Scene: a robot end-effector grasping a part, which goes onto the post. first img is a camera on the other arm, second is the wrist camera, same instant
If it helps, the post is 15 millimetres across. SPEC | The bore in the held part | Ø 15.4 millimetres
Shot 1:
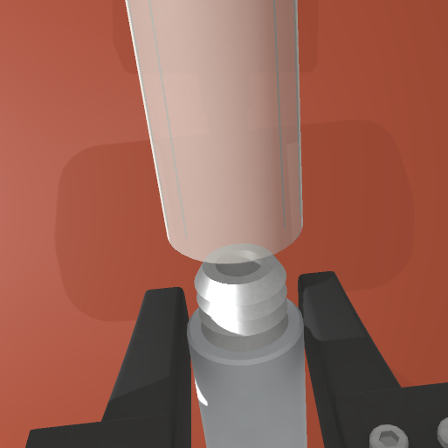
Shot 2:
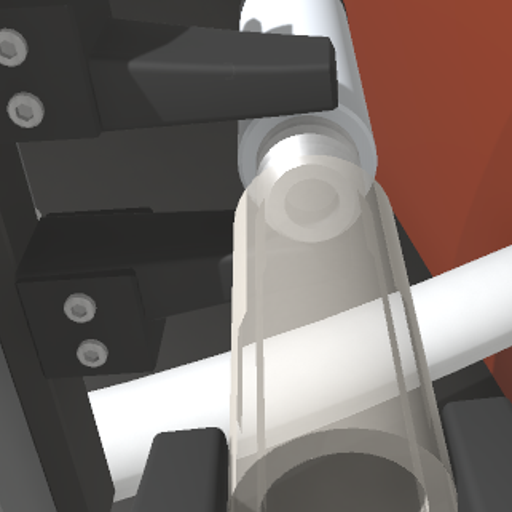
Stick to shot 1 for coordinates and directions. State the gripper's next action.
It's lined up and straight, so push it straight on.
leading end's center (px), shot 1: x=235, y=227
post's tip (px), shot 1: x=238, y=262
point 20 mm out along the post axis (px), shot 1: x=226, y=144
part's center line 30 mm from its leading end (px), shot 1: x=214, y=18
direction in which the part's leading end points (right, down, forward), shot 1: [0.06, 0.83, 0.56]
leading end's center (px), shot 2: x=314, y=227
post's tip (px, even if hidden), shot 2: x=312, y=204
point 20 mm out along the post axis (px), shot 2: x=320, y=281
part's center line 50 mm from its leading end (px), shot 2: x=341, y=489
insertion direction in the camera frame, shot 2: [-0.12, -0.60, 0.79]
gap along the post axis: 7 mm
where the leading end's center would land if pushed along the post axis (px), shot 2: x=312, y=204
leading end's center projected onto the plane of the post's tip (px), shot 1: x=238, y=262
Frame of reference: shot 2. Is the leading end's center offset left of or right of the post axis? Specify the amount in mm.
0 mm
